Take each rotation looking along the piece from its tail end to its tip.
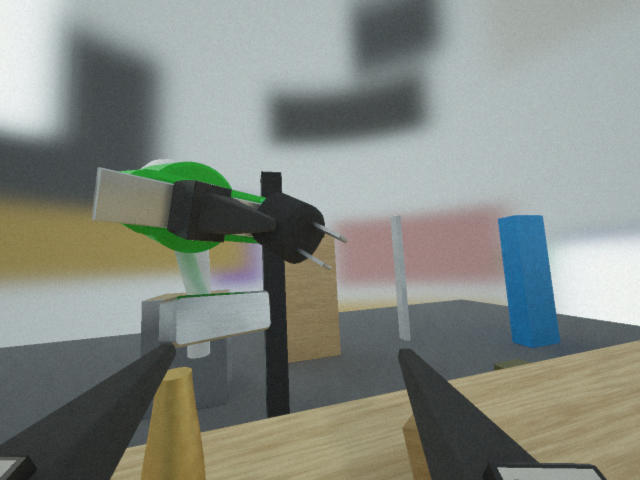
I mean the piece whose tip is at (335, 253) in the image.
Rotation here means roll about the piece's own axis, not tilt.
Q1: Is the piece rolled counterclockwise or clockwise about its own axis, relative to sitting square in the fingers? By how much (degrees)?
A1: counterclockwise, 19.2°
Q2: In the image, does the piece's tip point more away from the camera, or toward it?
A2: toward
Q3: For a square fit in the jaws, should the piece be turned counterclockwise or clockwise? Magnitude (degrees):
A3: clockwise, 19.2°
